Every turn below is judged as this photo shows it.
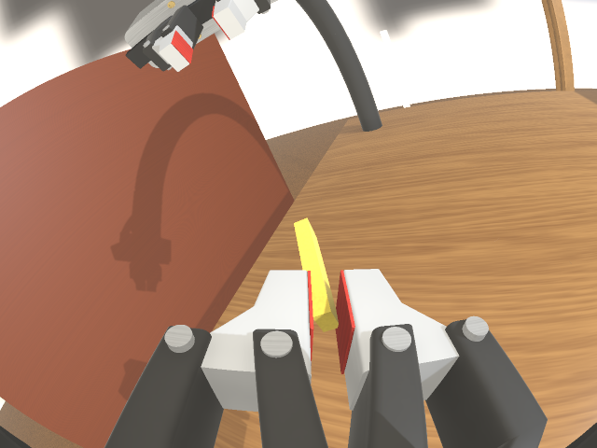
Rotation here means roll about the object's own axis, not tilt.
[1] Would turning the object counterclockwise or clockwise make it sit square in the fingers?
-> clockwise

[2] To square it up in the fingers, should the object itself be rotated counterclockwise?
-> no
